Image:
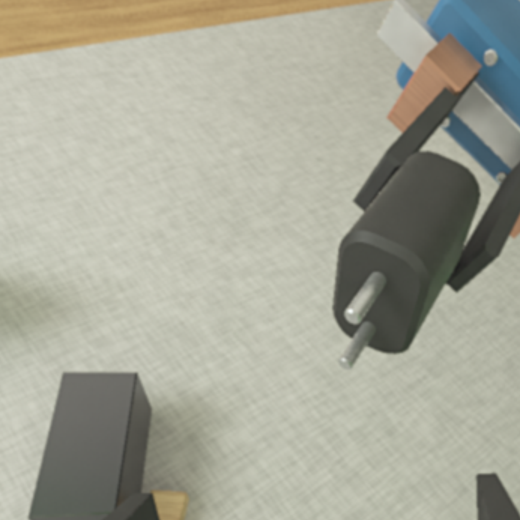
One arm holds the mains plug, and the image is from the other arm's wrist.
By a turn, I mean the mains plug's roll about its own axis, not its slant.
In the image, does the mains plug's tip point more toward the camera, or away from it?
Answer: Toward
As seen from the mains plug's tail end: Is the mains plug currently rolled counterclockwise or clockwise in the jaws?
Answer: Clockwise
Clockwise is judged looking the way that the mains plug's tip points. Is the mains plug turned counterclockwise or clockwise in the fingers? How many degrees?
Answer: 22 degrees clockwise
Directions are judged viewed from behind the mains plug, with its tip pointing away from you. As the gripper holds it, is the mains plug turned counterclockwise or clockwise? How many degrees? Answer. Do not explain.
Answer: 22 degrees clockwise
